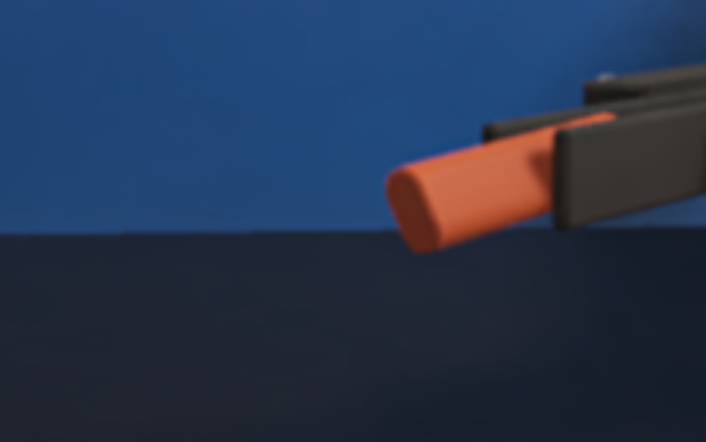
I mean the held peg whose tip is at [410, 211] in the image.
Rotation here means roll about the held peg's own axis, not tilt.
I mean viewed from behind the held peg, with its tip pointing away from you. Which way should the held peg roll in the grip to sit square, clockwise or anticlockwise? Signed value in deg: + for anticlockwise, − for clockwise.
27

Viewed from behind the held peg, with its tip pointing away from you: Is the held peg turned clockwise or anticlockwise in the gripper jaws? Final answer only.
clockwise

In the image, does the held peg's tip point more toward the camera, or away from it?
toward
